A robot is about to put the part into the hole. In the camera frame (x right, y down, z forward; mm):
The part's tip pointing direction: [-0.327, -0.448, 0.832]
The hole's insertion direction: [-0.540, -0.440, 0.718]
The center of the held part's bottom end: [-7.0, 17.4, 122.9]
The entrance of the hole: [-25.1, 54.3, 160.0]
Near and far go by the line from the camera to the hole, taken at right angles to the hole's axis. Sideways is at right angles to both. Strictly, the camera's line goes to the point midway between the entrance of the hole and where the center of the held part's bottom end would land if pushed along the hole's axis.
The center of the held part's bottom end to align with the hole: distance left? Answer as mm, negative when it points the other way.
+27
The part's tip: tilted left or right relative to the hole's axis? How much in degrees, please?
Right, 11°
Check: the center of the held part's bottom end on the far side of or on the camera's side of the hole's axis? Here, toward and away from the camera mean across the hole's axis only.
Camera's side
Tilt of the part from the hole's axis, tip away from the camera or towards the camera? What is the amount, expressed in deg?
Away, 8°
